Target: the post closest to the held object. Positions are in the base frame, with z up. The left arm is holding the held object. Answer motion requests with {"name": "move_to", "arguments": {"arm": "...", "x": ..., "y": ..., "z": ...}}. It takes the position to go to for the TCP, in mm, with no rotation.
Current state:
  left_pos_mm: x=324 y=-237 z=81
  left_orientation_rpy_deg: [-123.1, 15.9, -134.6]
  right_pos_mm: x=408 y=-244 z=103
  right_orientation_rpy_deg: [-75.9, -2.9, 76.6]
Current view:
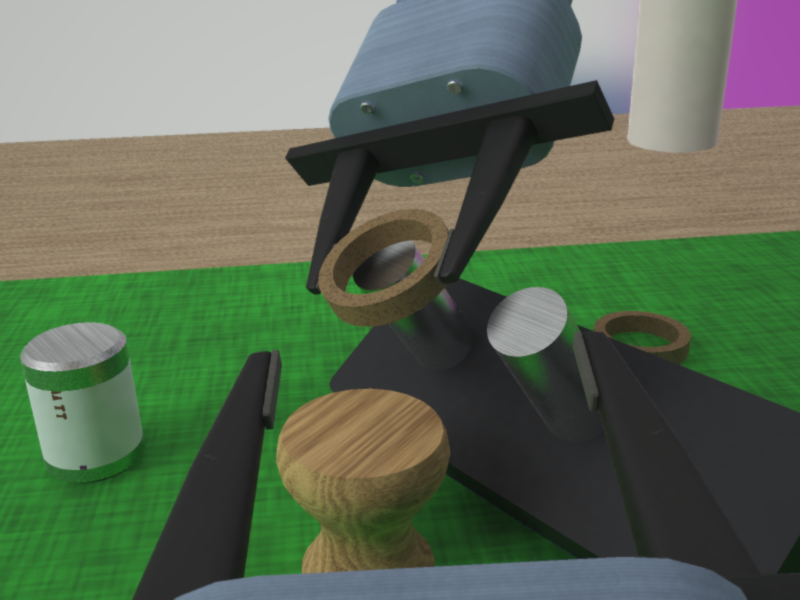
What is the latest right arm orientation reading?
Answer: [-75.9, -2.9, 76.6]
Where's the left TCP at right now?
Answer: x=324 y=-237 z=81
